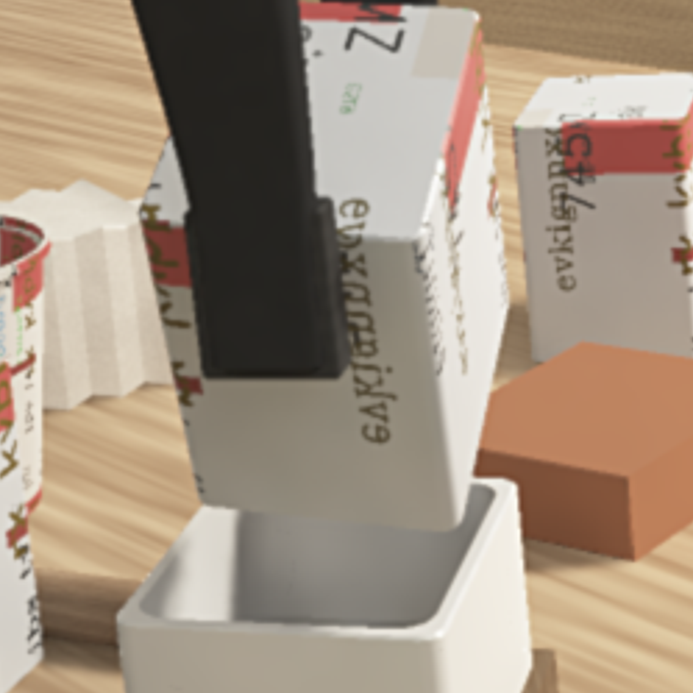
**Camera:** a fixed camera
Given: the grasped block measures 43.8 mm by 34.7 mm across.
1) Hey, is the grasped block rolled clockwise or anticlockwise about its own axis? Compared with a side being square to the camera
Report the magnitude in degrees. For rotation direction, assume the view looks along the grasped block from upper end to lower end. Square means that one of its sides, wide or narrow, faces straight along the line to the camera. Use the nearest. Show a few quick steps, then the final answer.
Across its lower end, its midline runs from [236, 384] to [483, 407]
Square to the camera, that would run from [233, 413] to [483, 378]
So it's rolled about 18° clockwise
=> 18° clockwise

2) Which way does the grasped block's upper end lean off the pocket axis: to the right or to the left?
left

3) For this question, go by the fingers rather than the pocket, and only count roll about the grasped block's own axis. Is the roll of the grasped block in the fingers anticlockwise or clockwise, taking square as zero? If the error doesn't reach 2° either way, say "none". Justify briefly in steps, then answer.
Across its lower end, its midline runs from [236, 384] to [483, 407]
Square in the fingers, that would run from [236, 382] to [483, 409]
So it's rolled about 1° anticlockwise
=> none

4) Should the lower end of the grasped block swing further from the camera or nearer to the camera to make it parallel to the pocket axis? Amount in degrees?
26° nearer

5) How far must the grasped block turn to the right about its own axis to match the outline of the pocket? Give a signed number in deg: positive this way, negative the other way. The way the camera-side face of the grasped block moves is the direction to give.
0

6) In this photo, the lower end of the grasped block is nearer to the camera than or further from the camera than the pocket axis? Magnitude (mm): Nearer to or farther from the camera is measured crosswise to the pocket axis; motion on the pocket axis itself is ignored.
2.9 mm nearer

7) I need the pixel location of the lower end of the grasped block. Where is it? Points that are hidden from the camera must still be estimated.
[357, 395]

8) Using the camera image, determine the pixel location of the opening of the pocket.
[324, 546]

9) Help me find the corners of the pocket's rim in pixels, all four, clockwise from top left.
[236, 475], [503, 483], [428, 631], [128, 616]

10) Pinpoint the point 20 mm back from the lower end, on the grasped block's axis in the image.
[341, 287]

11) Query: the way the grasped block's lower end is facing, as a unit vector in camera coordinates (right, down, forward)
[0.17, 0.82, 0.55]

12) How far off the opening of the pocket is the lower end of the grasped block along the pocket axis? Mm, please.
22.0 mm

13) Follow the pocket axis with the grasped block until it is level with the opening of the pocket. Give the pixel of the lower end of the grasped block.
[373, 551]
